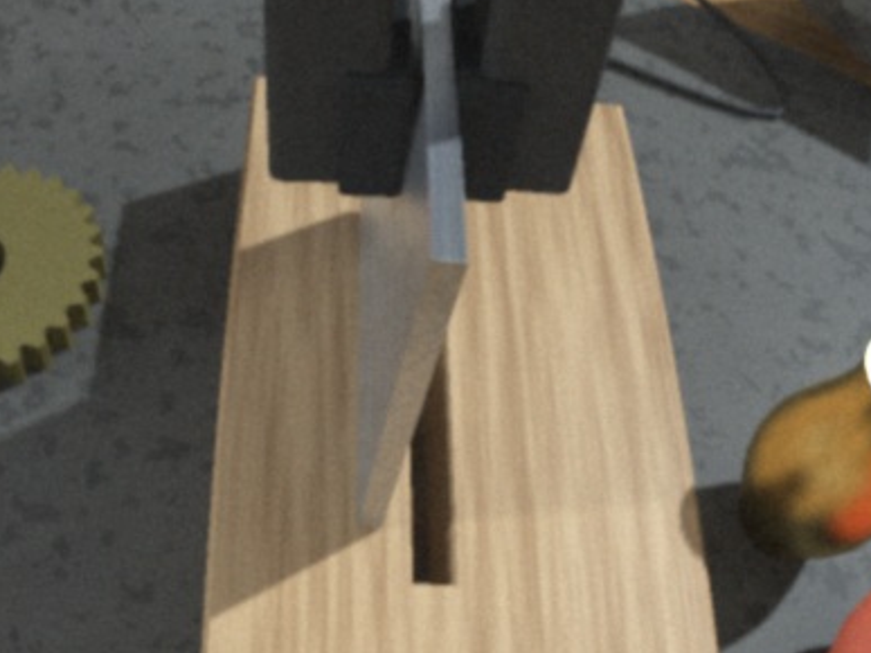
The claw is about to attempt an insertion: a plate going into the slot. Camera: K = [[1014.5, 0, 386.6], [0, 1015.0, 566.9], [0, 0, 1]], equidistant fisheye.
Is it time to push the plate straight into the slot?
No. Swing the plate's back end 3° to the left, pivoting on its leading end. Move the plate 9.8 mm to the right and 5.3 mm nearer to the camera. Then push it straight in.
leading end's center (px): (369, 347)
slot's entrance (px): (427, 390)
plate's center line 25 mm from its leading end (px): (392, 244)
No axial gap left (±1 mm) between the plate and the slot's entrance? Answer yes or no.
yes
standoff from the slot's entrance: 0.9 mm
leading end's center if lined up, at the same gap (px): (428, 387)
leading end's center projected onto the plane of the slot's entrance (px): (369, 351)
